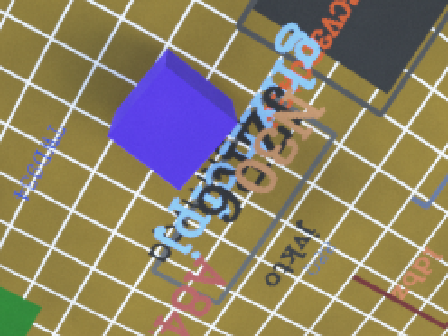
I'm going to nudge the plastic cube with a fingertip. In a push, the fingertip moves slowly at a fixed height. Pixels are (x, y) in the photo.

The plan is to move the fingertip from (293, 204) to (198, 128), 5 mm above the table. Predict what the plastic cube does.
It slides along with almost no turn.
